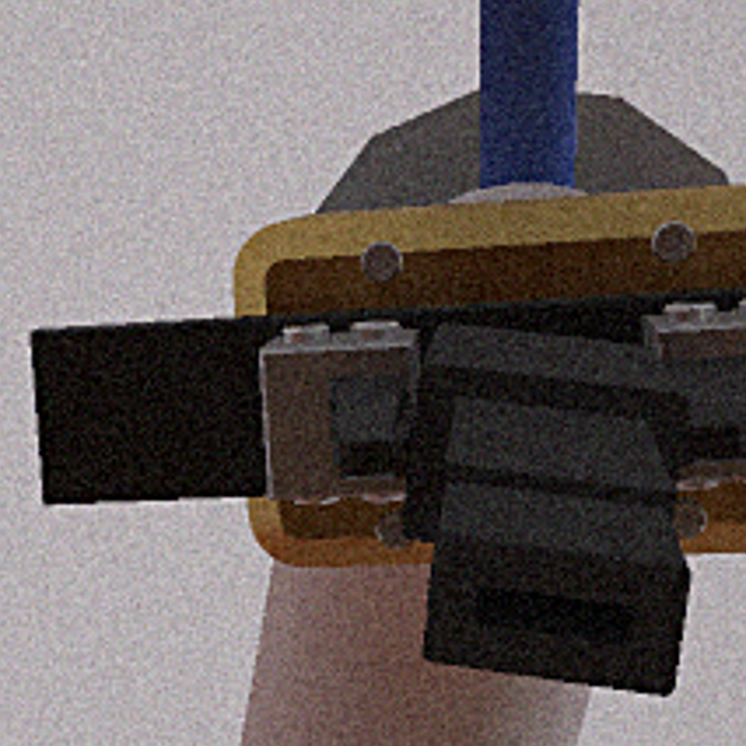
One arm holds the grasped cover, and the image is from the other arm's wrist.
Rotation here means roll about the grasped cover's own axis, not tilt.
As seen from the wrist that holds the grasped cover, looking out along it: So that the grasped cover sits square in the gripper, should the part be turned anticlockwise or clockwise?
Clockwise

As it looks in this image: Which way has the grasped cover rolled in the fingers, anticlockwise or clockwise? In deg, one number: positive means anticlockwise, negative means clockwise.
-10

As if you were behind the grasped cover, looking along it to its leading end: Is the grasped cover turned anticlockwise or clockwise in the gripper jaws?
Anticlockwise

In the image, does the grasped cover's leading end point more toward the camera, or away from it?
Toward
